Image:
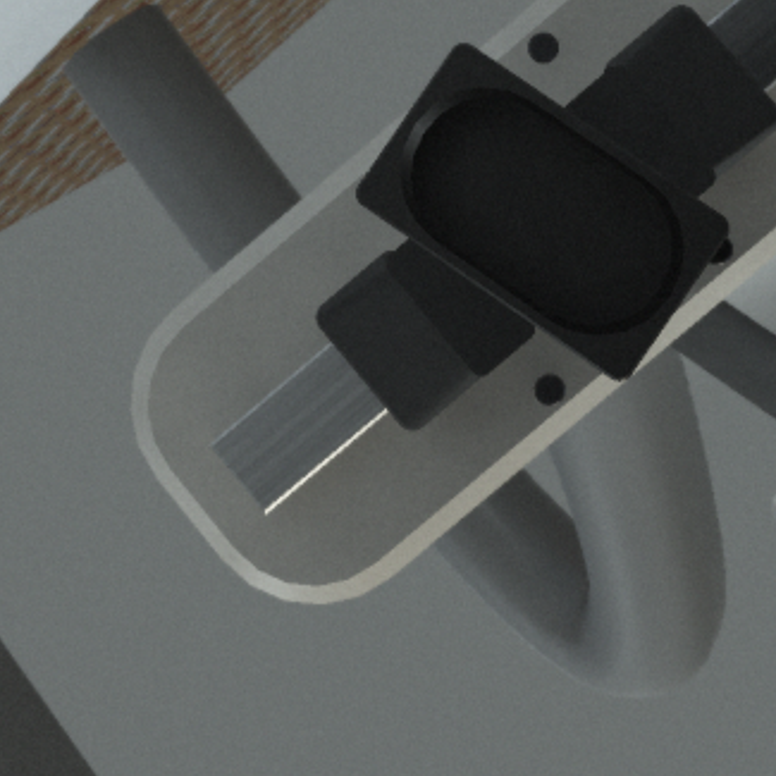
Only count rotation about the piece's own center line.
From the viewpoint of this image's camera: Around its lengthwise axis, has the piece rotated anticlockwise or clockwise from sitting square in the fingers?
Anticlockwise

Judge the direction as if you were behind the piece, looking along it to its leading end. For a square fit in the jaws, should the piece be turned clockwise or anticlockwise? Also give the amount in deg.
Anticlockwise, 15.1°
